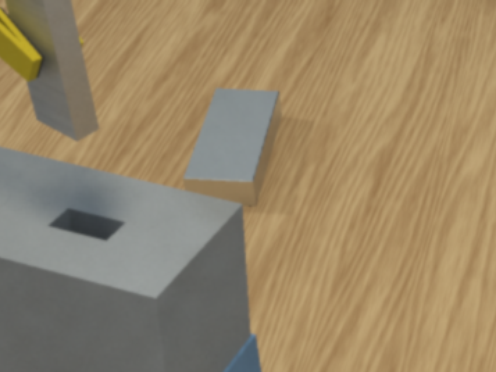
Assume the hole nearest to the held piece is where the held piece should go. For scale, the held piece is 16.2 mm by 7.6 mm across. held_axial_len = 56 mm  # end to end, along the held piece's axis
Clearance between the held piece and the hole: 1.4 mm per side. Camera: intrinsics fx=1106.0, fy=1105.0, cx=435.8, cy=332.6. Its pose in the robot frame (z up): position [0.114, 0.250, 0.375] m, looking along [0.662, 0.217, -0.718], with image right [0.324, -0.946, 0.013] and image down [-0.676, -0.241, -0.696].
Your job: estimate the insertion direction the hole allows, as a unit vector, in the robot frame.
[-0.13, 0.00, -0.99]
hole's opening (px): (87, 224)
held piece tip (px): (68, 125)

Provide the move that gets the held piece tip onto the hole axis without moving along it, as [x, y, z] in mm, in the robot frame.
[0.1, -0.7, 0.0]

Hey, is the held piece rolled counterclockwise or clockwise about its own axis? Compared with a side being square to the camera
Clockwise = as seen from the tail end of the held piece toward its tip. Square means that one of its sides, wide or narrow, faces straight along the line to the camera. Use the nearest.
counterclockwise
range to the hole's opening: 33.0 cm

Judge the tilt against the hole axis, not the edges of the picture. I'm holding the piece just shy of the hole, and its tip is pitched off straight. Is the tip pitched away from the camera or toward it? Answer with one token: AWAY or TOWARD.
AWAY

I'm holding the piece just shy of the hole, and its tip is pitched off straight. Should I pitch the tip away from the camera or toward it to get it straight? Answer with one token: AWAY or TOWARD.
TOWARD
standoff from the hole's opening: 31.1 mm
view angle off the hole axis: 58°
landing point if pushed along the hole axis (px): (84, 223)

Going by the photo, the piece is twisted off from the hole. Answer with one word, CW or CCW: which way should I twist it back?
CCW

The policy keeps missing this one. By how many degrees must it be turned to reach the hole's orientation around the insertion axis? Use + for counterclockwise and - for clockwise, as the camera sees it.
18°

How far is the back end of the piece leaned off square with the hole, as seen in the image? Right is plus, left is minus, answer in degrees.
-3°

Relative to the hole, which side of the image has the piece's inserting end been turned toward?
Right

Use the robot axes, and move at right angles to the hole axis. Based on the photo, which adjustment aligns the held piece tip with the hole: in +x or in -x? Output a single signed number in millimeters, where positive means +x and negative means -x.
0.1
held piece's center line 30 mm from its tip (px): (43, 22)
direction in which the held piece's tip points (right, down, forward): [-0.02, 0.72, 0.69]
